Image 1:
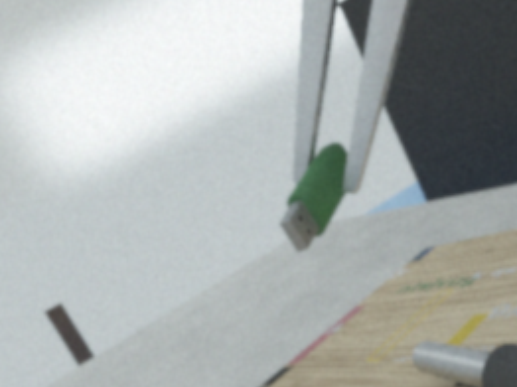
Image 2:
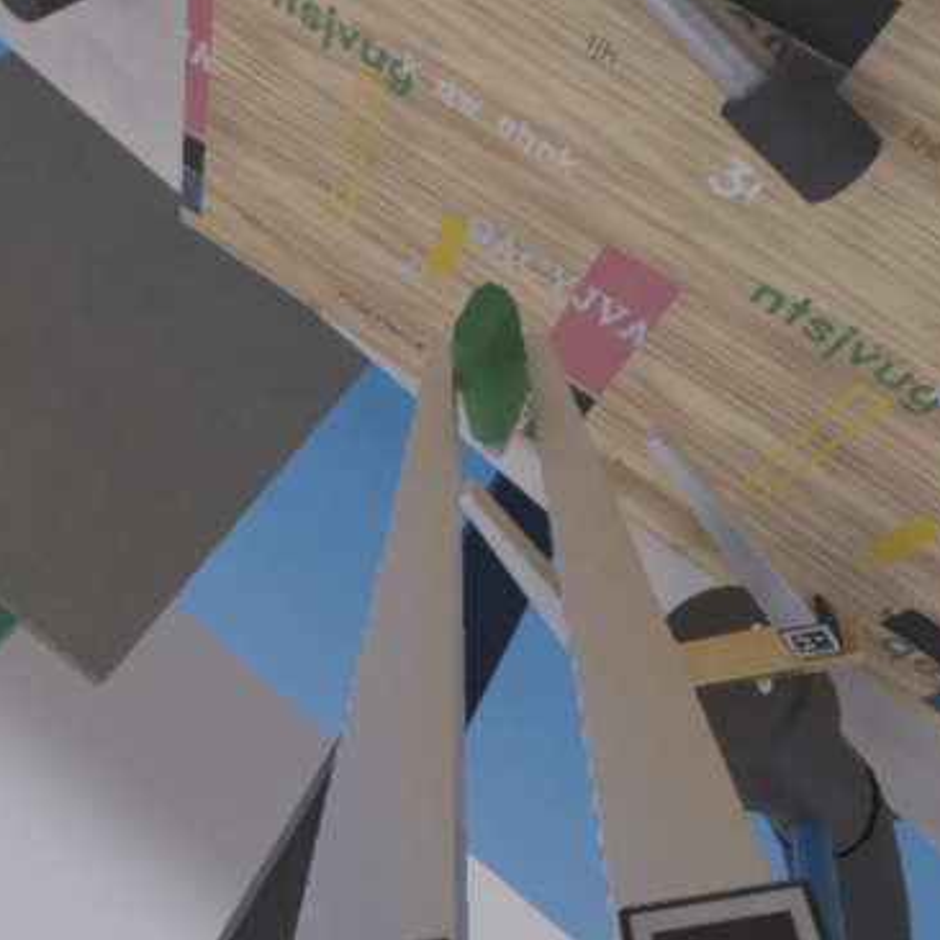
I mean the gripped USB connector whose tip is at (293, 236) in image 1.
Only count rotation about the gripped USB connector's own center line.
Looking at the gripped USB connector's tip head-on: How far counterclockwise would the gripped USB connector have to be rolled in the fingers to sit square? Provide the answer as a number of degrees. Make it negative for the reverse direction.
-32
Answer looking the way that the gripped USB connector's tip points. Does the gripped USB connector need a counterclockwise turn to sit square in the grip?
Yes
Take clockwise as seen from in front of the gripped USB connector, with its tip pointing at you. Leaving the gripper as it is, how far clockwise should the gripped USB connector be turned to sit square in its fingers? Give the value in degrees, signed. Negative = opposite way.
32
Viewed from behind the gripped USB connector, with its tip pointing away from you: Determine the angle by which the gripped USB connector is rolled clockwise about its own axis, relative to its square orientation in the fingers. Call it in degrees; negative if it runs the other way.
32
